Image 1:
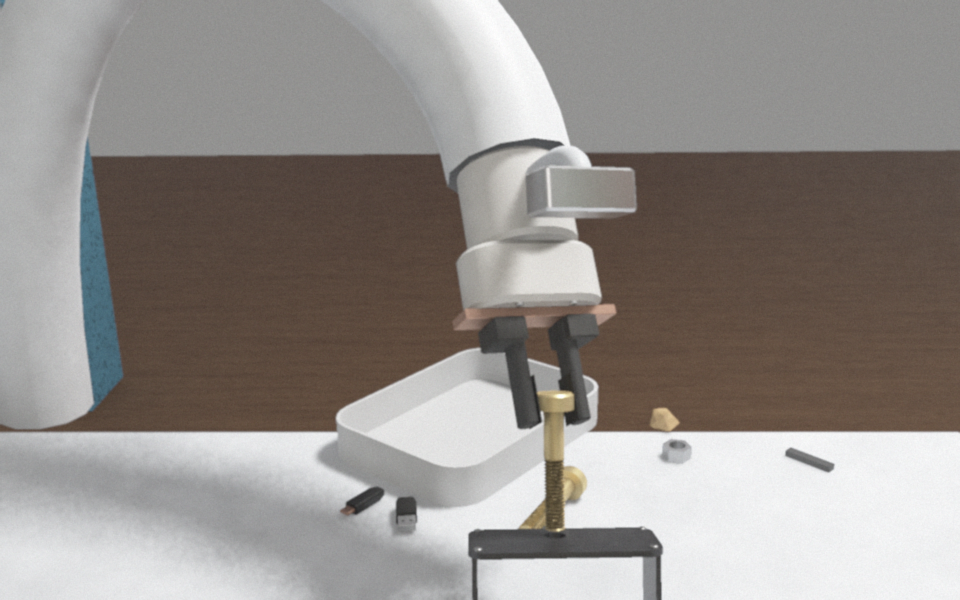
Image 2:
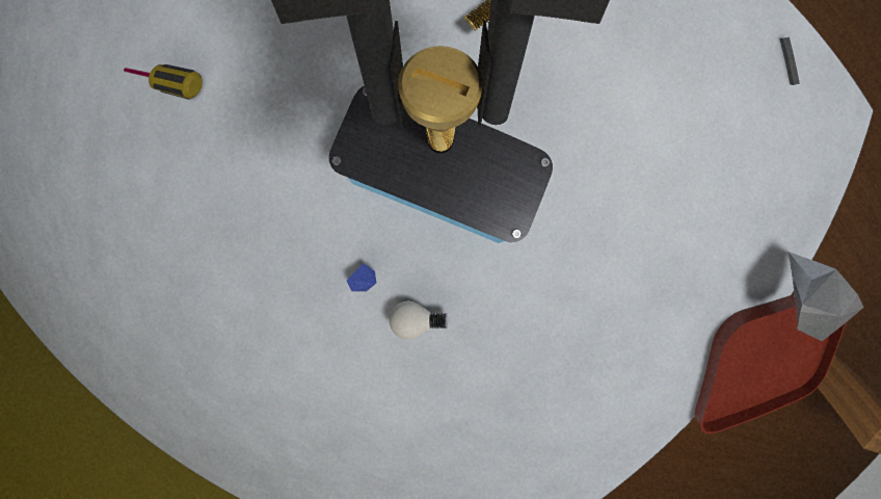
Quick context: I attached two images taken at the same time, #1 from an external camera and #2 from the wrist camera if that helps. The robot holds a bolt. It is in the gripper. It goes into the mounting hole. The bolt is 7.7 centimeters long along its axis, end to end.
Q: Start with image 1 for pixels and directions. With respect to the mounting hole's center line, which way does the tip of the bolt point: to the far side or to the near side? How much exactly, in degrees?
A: 0°
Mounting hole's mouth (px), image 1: (555, 535)
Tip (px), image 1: (555, 528)
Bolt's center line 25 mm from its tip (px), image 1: (554, 484)
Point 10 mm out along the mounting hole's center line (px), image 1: (554, 517)
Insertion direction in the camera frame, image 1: [0.01, 1.00, 0.03]
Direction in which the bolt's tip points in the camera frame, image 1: [0.01, 1.00, 0.03]
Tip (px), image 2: (440, 139)
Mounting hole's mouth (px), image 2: (440, 140)
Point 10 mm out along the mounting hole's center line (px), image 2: (440, 136)
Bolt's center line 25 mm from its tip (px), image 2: (440, 126)
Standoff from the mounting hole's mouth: 4 mm
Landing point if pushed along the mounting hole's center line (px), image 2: (440, 140)
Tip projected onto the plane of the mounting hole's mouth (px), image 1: (555, 535)

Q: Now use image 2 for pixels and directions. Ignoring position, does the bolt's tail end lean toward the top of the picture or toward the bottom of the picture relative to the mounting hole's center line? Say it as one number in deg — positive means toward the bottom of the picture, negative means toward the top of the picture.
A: 0
